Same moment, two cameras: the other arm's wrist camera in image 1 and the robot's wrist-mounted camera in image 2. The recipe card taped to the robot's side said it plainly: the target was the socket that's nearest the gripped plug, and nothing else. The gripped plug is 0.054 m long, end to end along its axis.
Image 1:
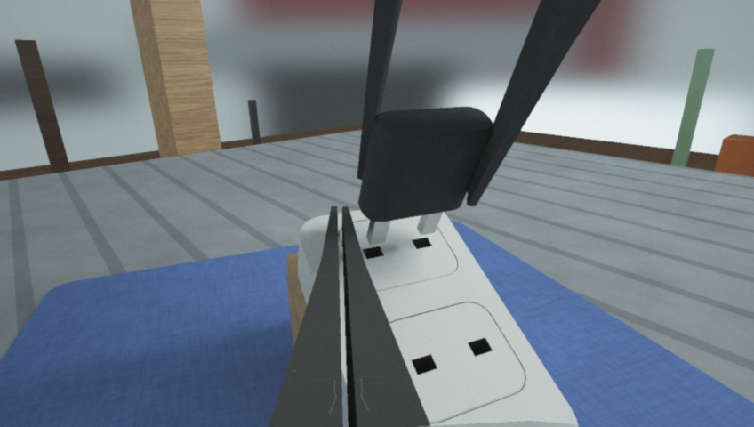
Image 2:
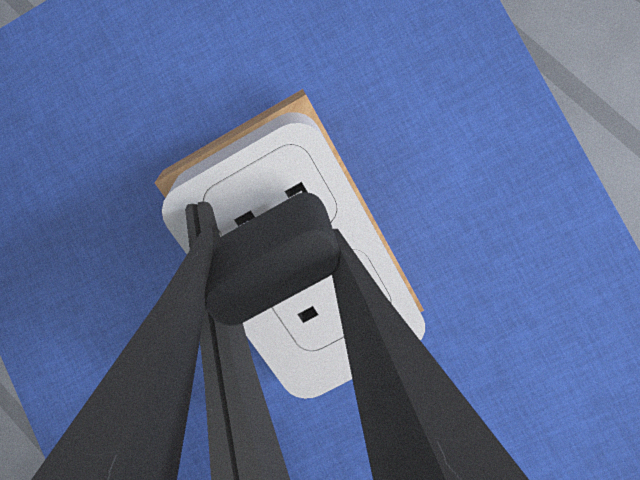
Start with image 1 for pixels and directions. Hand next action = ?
It's lined up and straight, so guide it straight in.
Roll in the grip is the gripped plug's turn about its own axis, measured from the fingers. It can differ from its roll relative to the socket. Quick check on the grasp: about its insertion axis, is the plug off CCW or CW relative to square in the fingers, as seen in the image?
CCW
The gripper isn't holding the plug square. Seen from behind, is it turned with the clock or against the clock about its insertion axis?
It's turned against the clock.
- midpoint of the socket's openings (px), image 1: (398, 247)
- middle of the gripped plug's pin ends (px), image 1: (401, 235)
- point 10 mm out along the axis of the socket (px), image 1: (403, 231)
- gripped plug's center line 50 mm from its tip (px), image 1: (433, 129)
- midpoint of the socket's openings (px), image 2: (271, 206)
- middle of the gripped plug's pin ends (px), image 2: (270, 214)
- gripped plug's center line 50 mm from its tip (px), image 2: (271, 275)
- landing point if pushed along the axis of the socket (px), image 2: (269, 207)
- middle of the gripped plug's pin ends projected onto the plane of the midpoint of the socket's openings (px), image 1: (397, 248)
